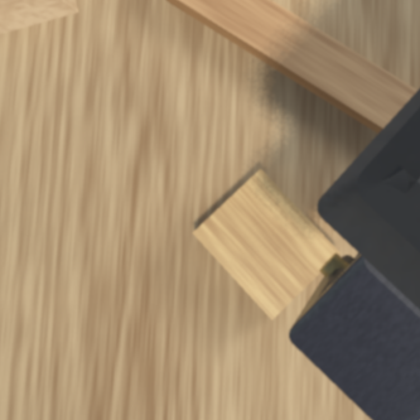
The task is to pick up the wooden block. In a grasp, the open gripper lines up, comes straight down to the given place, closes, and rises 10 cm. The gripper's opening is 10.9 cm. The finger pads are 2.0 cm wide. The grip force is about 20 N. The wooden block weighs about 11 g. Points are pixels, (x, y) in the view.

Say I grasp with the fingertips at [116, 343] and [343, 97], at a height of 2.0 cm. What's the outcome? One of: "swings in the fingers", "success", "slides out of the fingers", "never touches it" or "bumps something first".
never touches it
